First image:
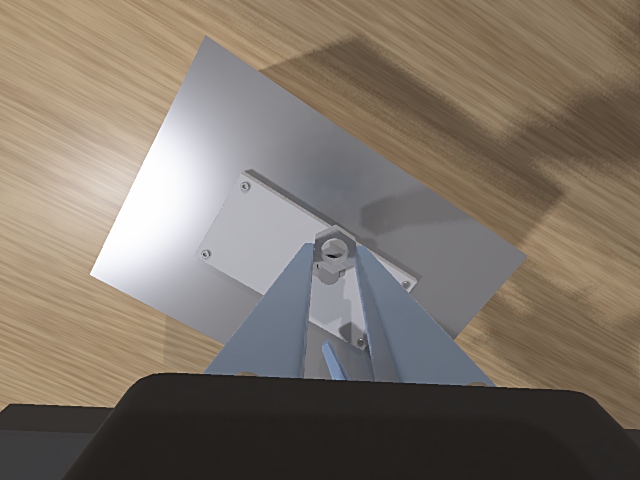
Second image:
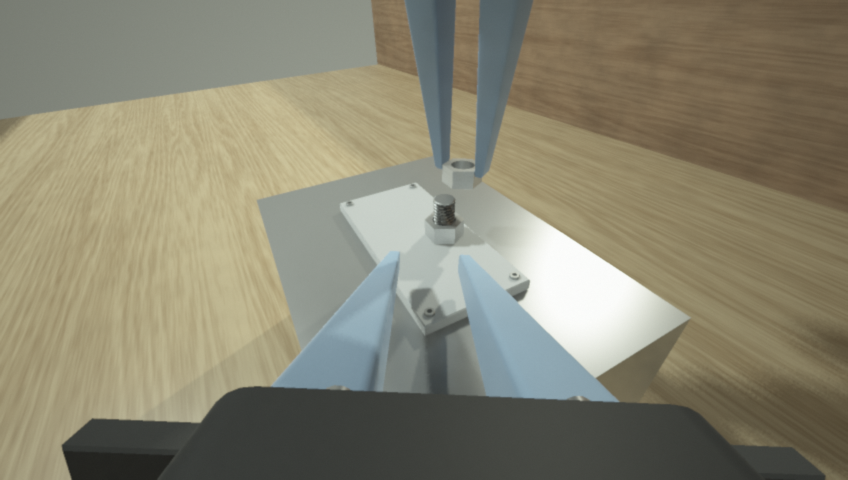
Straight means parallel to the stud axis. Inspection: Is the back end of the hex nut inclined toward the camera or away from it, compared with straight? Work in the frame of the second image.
The back end is inclined 3° away from the camera.
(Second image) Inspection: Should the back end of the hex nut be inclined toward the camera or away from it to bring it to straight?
The back end should be inclined 3° toward the camera.
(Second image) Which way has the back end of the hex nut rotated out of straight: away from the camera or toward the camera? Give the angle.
Away from the camera, 3°
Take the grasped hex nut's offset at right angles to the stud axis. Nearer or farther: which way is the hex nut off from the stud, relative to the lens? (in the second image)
Farther
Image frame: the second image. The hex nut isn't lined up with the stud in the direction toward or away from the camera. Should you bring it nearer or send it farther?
Nearer
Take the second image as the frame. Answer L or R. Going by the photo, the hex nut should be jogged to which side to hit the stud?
L
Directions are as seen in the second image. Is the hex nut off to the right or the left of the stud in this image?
The right
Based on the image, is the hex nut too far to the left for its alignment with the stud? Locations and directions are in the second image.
No
